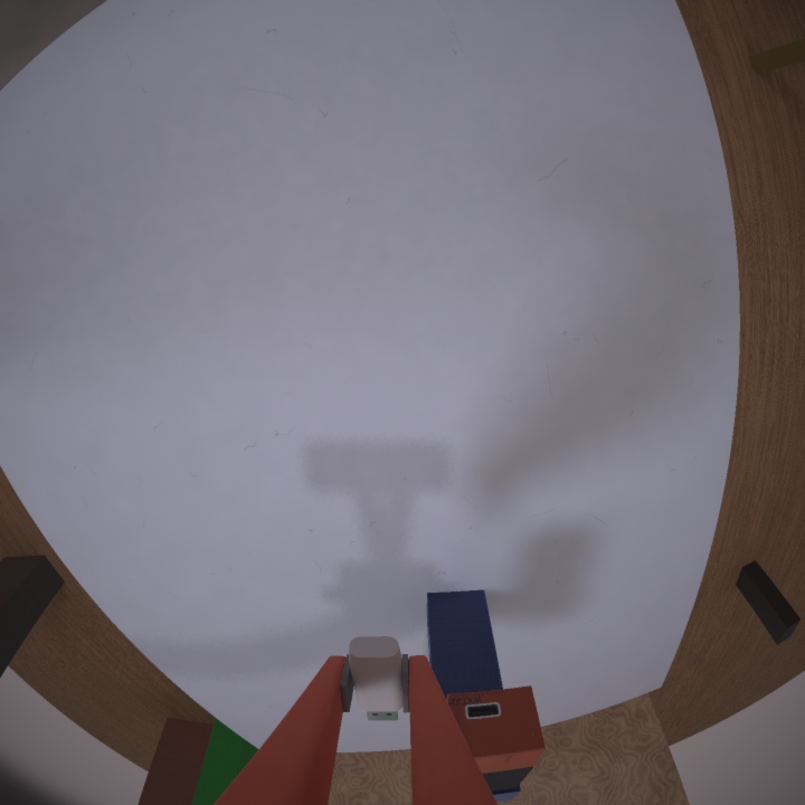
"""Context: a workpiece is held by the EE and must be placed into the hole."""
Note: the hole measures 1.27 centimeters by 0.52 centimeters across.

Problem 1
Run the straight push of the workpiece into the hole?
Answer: No. Swing the workpiece's tail end 5° towards the camera, pivoting on its tip. Move the workpiece 40.0 mm right and 8.1 mm away from the camera. Then push it straight in.
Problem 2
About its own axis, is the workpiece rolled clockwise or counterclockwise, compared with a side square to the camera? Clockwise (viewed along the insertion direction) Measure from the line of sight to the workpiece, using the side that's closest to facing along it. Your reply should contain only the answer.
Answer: Clockwise
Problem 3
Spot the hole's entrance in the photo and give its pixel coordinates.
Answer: (483, 710)
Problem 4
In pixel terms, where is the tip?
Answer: (382, 716)
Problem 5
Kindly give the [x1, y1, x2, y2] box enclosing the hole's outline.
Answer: [467, 704, 499, 717]
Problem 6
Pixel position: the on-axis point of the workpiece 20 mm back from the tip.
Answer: (379, 691)
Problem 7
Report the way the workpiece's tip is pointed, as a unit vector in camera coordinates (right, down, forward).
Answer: [0.03, 0.95, 0.31]
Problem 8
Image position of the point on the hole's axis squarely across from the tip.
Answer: (485, 704)
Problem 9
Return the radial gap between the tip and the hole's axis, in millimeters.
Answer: 40.8
